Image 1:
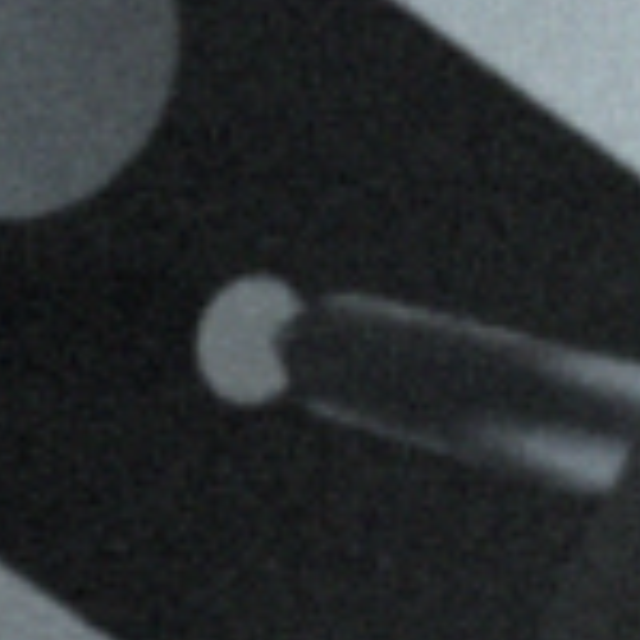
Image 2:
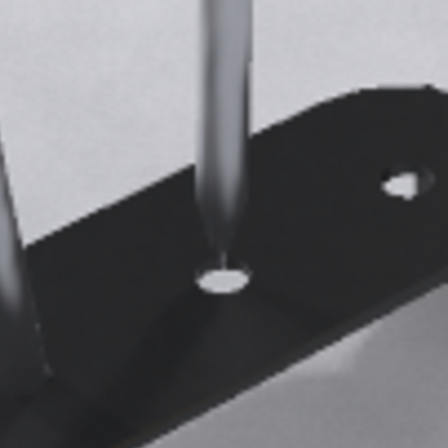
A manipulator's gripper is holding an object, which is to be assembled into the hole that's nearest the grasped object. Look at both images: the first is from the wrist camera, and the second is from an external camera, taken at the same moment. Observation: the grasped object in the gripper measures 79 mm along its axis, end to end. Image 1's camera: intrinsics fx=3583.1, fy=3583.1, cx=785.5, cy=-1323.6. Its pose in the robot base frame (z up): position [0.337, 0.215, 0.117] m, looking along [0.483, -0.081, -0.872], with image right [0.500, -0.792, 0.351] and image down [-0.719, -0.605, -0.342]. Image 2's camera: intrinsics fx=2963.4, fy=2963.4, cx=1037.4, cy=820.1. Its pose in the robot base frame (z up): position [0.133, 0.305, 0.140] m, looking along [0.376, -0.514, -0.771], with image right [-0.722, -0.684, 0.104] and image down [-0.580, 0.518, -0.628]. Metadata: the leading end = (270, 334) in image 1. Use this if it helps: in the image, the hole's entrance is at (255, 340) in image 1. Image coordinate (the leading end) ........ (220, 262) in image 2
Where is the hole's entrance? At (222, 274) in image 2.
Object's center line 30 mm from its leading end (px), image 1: (554, 414)
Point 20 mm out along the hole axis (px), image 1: (352, 368)
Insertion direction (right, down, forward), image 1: [-0.35, 0.34, 0.87]
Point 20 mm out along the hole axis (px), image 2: (201, 124)
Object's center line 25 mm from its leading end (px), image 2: (224, 50)
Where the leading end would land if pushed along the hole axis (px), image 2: (221, 271)
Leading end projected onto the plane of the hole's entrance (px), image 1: (265, 333)

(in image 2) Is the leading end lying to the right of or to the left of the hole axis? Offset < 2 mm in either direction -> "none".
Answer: none

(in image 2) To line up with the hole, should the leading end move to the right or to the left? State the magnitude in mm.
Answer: 0 mm

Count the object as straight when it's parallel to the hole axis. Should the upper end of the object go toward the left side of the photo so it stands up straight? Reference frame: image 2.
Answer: Yes

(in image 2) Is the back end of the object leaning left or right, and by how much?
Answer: Right, 7.8°

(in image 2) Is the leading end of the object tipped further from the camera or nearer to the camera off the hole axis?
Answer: Nearer

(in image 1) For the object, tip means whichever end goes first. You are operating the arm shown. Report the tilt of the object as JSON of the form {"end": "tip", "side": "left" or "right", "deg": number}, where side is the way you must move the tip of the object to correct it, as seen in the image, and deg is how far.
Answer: {"end": "tip", "side": "right", "deg": 11.5}

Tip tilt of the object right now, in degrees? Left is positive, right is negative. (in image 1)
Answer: +11.5°

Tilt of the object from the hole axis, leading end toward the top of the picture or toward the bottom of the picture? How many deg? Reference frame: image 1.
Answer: Up, 3.1 deg
